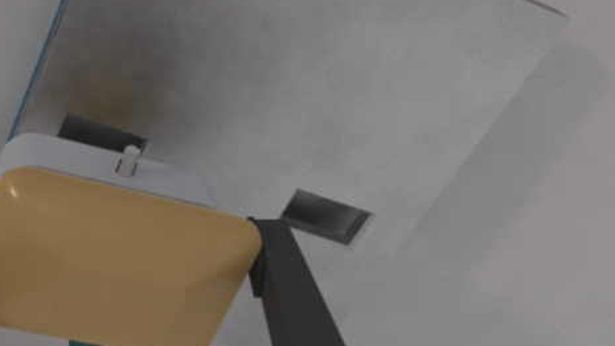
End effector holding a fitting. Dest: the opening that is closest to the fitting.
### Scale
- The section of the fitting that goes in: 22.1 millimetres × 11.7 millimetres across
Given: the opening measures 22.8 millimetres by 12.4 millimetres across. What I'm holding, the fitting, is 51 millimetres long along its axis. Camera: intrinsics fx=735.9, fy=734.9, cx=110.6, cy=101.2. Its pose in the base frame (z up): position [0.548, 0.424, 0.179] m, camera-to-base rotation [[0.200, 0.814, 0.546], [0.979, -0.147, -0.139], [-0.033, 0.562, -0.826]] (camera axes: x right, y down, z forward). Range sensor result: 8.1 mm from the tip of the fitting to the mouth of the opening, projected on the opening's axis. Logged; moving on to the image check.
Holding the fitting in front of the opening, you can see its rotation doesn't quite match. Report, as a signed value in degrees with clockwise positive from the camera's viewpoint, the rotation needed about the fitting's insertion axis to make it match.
+2.6 degrees
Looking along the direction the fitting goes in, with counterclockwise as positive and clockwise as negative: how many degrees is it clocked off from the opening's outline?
2.6°
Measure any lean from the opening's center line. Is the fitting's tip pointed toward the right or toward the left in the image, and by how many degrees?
Toward the left, 4.5°
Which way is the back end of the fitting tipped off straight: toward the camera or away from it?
The back end is tipped toward the camera.
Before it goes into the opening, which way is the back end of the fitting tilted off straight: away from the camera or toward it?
The back end is tilted 2.1° toward the camera.
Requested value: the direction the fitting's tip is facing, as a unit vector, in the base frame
[0.09, -0.13, -0.99]
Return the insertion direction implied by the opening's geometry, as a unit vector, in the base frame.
[0.08, -0.05, -1.00]
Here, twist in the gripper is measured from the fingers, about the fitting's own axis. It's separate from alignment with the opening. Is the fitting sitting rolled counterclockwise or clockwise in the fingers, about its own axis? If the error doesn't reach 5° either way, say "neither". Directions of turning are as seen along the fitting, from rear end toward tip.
clockwise
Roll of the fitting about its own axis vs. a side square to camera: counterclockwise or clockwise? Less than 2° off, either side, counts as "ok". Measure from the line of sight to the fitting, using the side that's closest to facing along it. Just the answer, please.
clockwise
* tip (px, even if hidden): (99, 165)
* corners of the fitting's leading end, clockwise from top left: (69, 140), (140, 158), (127, 189), (57, 172)
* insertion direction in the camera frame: [0.00, -0.49, 0.87]
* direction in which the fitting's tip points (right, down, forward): [-0.08, -0.46, 0.88]
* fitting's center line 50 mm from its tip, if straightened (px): (95, 312)
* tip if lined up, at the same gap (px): (99, 165)
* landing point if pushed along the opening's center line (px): (99, 147)
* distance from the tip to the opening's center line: 0.1 mm
